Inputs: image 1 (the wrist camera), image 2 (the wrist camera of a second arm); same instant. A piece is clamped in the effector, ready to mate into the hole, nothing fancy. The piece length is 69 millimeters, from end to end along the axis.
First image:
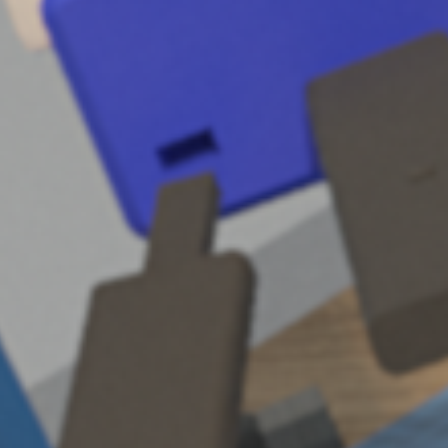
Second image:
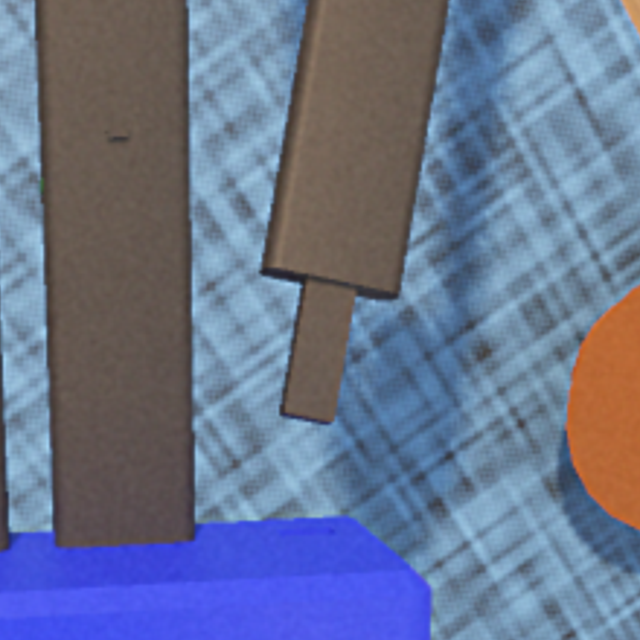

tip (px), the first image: (190, 186)
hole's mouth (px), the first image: (187, 151)
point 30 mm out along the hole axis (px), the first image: (195, 268)
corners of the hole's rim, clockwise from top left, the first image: (153, 148), (210, 126), (221, 154), (165, 176)
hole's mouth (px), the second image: (306, 531)
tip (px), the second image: (305, 419)
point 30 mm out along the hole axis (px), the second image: (307, 192)
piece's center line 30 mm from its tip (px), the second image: (362, 94)
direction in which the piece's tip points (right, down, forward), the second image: [-0.18, 0.98, -0.06]
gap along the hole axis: 10 mm
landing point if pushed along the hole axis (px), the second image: (305, 531)
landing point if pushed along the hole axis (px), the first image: (188, 151)
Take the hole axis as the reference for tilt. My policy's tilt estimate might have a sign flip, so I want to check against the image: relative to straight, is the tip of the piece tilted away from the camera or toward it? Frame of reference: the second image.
The tip is tilted toward the camera.
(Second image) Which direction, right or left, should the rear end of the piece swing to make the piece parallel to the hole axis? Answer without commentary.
left
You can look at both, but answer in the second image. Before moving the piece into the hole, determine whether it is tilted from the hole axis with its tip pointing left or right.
left
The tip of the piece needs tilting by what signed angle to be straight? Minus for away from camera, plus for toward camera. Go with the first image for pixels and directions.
-19°
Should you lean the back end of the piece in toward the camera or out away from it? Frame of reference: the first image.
toward
